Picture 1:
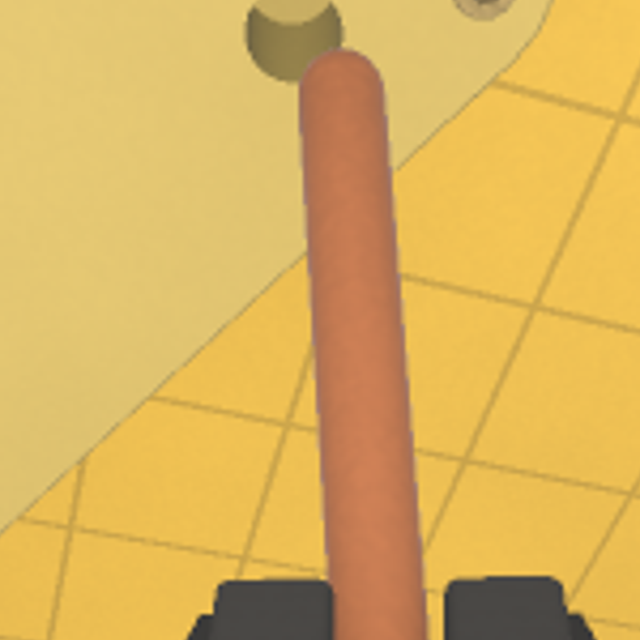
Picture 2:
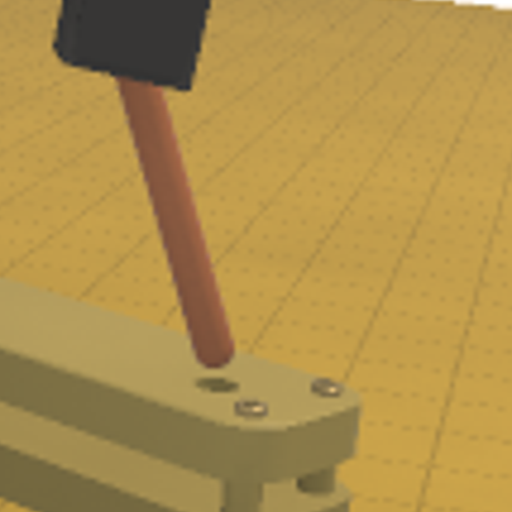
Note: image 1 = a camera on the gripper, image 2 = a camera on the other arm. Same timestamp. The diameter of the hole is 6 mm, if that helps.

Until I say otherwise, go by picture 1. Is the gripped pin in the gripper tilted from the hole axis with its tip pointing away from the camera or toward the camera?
Toward
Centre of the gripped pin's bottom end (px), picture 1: (339, 61)
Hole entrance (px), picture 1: (294, 34)
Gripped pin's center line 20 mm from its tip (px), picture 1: (359, 356)
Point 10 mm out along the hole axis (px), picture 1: (298, 122)
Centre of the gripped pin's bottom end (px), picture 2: (219, 366)
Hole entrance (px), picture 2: (216, 384)
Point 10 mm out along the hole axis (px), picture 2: (222, 309)
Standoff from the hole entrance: 3.2 mm
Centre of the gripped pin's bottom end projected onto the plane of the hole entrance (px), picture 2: (217, 390)
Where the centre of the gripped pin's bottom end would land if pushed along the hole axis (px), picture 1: (336, 35)

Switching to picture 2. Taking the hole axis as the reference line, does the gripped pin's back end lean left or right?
Left

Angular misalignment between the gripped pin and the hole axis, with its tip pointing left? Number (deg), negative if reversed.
-20
